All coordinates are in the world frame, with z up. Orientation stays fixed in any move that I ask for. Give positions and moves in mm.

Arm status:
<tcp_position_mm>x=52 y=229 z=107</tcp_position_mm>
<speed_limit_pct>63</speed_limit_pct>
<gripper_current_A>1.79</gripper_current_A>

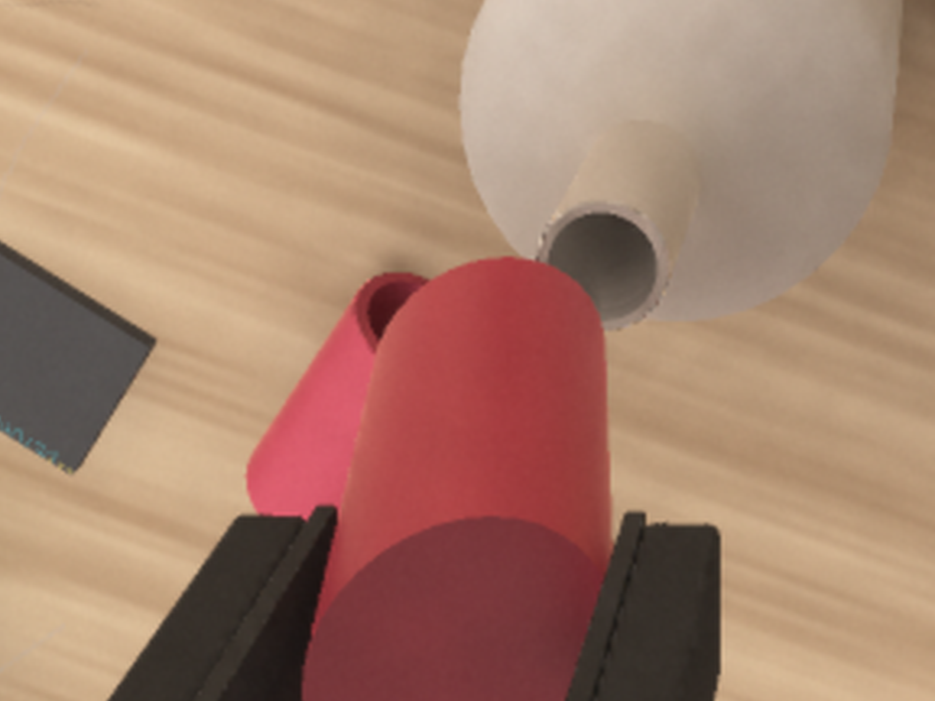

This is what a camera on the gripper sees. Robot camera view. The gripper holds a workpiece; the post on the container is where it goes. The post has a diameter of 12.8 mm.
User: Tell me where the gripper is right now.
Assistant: x=52 y=229 z=107

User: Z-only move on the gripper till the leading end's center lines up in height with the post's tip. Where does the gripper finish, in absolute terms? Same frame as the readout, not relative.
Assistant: x=52 y=229 z=94
